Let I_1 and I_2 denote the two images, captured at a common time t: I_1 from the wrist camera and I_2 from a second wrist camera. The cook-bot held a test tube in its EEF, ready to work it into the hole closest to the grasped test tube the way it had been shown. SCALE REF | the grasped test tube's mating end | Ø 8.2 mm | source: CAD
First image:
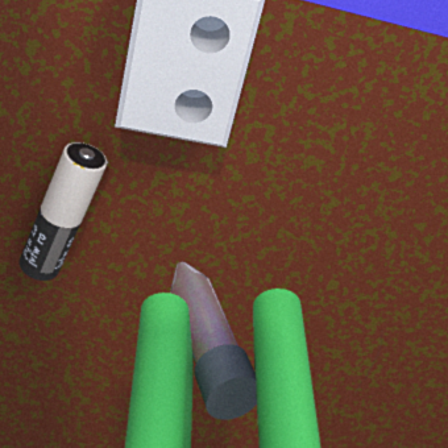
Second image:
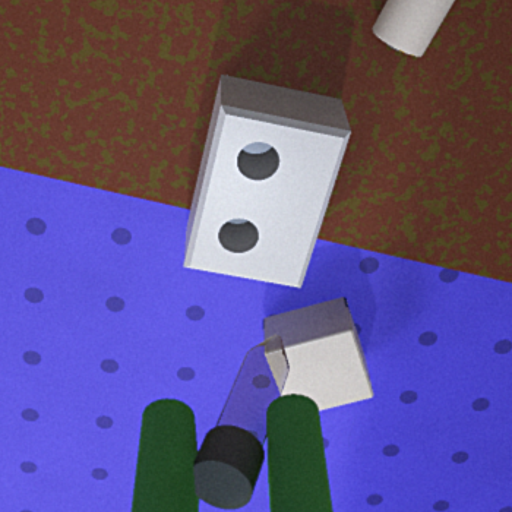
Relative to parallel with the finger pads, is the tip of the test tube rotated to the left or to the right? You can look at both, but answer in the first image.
left
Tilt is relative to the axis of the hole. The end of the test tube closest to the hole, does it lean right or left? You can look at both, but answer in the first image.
It leans left.
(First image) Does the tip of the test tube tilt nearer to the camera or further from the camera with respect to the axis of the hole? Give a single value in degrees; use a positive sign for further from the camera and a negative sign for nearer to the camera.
1
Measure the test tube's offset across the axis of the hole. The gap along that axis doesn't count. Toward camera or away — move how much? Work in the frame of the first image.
1 mm away from the camera.
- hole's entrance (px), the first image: [193, 106]
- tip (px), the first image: [181, 265]
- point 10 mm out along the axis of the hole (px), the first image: [192, 124]
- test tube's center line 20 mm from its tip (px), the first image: [208, 333]
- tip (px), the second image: [276, 339]
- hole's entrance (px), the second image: [258, 161]
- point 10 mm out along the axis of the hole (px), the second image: [259, 180]
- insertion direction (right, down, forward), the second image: [-0.01, -0.51, 0.86]
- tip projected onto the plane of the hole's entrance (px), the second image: [261, 164]
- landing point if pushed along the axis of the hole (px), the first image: [190, 103]
